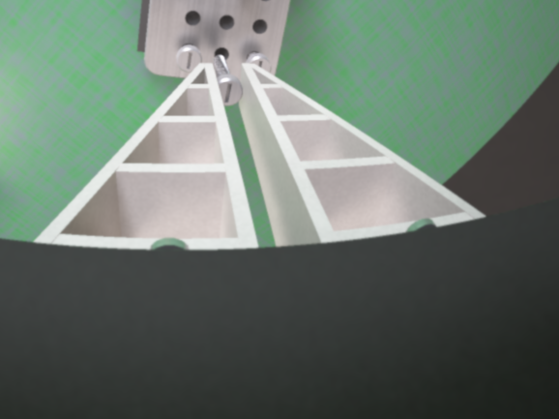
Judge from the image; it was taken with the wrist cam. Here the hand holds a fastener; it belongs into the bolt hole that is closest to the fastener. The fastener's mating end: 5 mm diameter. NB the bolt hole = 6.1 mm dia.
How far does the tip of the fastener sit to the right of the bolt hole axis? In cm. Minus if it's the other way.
-0.17
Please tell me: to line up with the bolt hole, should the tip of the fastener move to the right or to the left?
Right
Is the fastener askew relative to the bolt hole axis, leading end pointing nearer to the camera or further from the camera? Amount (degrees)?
0 deg
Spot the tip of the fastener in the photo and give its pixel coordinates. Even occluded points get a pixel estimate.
(219, 61)
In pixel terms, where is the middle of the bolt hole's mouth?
(221, 54)
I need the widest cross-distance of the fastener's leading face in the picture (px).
13 px
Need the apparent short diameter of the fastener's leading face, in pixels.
12 px
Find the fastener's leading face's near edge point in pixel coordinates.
(217, 55)
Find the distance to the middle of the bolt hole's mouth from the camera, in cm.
16.4 cm
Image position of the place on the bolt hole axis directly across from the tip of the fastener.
(224, 63)
